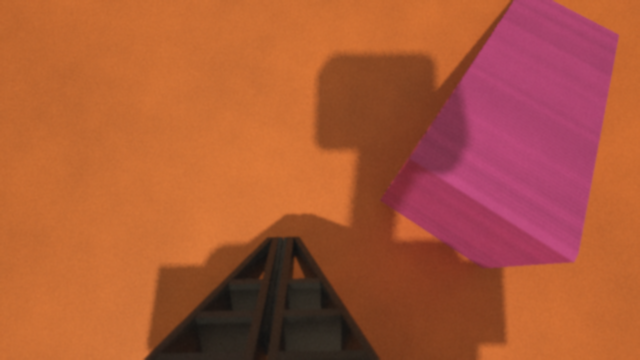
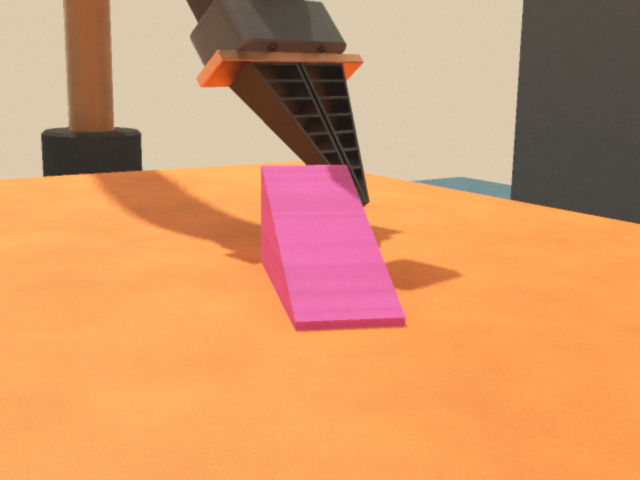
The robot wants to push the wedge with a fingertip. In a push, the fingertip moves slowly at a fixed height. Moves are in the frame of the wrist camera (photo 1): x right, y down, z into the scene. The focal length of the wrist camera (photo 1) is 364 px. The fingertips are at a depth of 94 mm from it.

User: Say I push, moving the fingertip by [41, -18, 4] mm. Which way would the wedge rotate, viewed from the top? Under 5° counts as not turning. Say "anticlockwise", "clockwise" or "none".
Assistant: none

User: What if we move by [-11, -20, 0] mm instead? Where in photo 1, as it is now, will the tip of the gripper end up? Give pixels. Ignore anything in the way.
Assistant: [240, 169]

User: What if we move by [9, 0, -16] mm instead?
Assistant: [318, 258]
